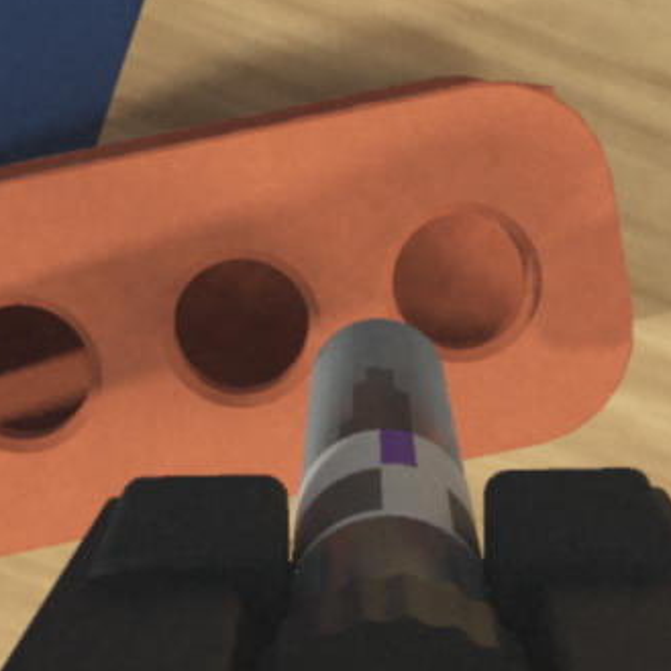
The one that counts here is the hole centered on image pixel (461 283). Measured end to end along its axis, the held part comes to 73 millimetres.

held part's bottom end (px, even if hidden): (377, 381)
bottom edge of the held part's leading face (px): (377, 440)
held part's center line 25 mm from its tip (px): (381, 465)
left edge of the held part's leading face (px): (316, 381)
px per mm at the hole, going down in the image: 10.2
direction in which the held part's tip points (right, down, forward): [0.00, -0.30, 0.95]
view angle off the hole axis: 10°
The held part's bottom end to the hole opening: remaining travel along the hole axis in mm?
Unclear when looking along the axis: roughly 8 to 26 mm. A side view would help.
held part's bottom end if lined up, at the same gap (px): (478, 301)
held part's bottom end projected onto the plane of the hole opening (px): (368, 357)
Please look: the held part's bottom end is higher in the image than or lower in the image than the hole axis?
lower
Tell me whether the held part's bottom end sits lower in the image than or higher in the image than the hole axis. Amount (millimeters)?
7.3 mm lower
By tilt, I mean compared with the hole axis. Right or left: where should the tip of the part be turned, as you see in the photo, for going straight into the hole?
left
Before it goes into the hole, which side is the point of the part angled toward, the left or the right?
It's angled toward the right.
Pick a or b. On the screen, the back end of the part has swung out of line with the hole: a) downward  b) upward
a
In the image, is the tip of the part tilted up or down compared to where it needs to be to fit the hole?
up
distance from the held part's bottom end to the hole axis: 11.7 mm
